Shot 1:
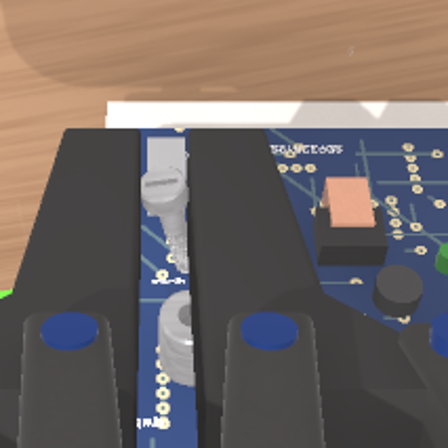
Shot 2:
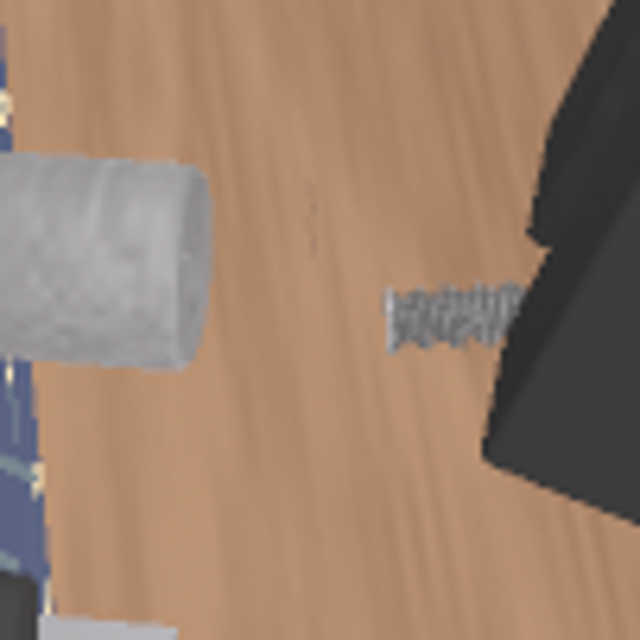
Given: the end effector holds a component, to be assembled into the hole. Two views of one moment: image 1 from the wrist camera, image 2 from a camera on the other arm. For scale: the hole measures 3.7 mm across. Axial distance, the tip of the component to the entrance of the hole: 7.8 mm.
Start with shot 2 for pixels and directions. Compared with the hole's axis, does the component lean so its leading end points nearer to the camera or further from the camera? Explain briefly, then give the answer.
If it were straight, the component would be seen about 82° from end-on
It's seen about 91° from end-on
Its back end leans 91 - 82 = 9° further from the camera, so its leading end points nearer to the camera
Answer: nearer
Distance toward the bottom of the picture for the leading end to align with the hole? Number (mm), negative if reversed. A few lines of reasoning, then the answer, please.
Leading end at (386, 320), hole at (195, 268)
Gap along the axis ≈ 7.8 mm
Pushed straight in, it lands at (201, 307)
Its miss has a component of 37.9 px toward the bottom of the picture
Scale that way ≈ 23.93 px/mm
Offset = 37.9 / 23.93 = 1.6 mm
Answer: -1.6
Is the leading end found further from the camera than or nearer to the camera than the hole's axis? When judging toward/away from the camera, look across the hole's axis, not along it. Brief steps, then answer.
Shot 2: leading end at (386, 320), hole at (195, 268)
Shot 1: leading end at (187, 264), hole at (191, 315)
Let g be the gap along the axis, d the offset away from shot 2's camera, and s the offset downward in shot 2
s ≈ 1.6 mm
In shot 2 it looks 8.1 mm out along the axis: 0.98 g + 0.17 d = 8.1
In shot 1 it looks -0.9 mm across the axis (right is positive): -0.83 d + 0.56 s = -0.9
Solving: g = 7.9 mm, d = 2.2 mm
Answer: further
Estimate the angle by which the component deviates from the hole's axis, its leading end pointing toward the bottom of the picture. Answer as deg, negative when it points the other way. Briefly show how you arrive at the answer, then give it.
Leading end at (386, 320)
10 mm back along its center line: (626, 306)
If it were straight, that would be at (626, 338)
The difference has a component of 32.4 px toward the top of the picture
At about 24.19 px/mm, that's 32.4 / 24.19 = 1.3 mm
Its back end leans asin(1.3 / 10) = 7° that way, so its leading end points toward the bottom of the picture
Answer: 7
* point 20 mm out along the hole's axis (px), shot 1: (196, 220)
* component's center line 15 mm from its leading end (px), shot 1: (163, 191)
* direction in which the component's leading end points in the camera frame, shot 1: [0.21, 0.67, 0.72]
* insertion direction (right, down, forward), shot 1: [0.00, 0.69, 0.73]
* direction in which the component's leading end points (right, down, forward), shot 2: [-1.00, 0.06, 0.05]
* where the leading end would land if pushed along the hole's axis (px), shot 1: (185, 298)
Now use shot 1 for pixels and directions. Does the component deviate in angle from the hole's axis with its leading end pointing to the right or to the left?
right
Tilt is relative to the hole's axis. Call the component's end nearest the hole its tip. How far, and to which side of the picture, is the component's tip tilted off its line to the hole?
12° to the right
